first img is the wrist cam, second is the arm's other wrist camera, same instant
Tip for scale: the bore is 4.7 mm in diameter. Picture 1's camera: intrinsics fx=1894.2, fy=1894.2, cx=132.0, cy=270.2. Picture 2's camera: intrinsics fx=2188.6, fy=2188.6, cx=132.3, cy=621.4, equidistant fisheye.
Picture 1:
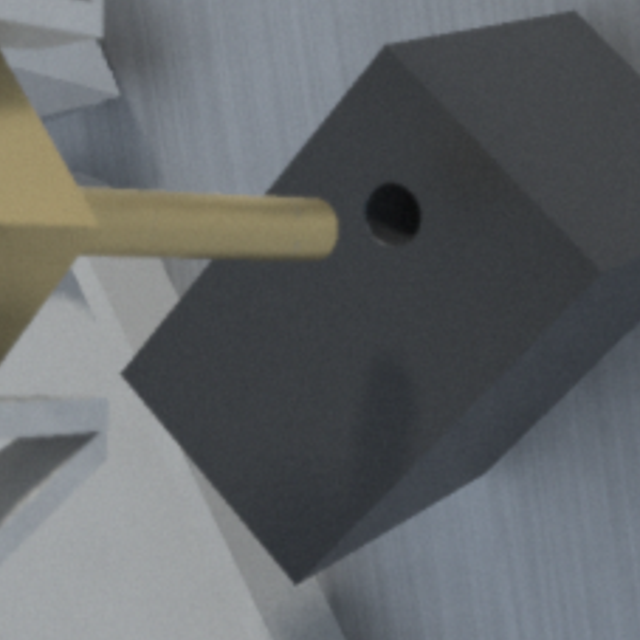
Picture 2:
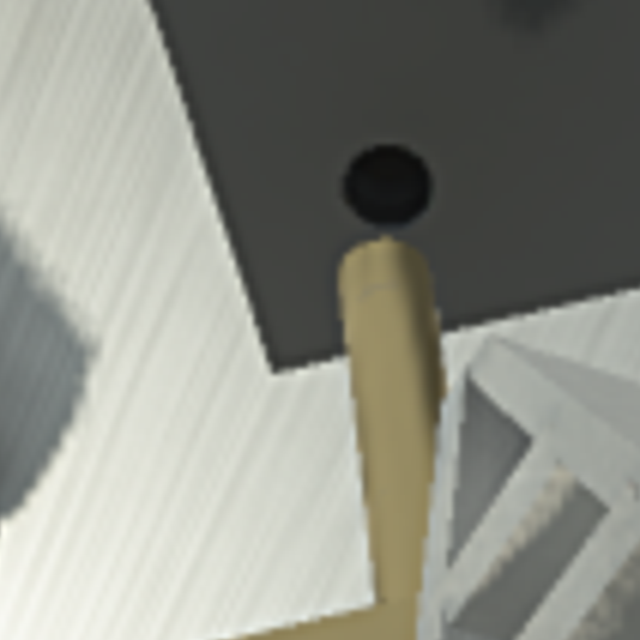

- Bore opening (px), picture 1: (392, 215)
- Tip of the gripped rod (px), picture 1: (314, 229)
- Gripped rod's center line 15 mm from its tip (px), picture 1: (154, 224)
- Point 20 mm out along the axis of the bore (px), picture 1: (245, 263)
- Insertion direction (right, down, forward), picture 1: [0.60, -0.18, 0.78]
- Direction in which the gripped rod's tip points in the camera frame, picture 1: [0.76, 0.01, 0.65]
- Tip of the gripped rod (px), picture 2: (383, 276)
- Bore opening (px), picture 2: (388, 187)
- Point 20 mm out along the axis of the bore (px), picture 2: (384, 342)
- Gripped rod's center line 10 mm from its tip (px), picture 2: (403, 412)
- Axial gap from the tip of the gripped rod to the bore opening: 10.7 mm
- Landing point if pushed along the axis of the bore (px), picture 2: (386, 199)
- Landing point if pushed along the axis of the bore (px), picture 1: (389, 206)
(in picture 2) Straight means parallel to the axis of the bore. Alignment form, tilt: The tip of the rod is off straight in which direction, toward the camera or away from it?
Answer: The tip is off straight by 15° toward the camera.
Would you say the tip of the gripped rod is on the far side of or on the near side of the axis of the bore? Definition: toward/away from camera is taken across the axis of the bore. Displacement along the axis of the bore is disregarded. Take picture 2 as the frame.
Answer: Far side
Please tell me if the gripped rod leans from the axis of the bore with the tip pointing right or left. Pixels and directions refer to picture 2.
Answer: Left
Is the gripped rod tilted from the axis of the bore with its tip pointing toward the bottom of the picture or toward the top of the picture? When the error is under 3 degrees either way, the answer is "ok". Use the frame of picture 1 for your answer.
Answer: Down
